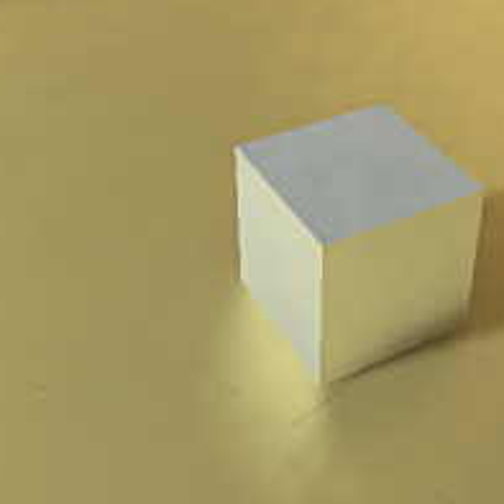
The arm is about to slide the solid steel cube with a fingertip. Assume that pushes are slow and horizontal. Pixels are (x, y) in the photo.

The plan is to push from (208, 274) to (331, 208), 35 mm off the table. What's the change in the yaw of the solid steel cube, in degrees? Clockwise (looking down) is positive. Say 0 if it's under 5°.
0
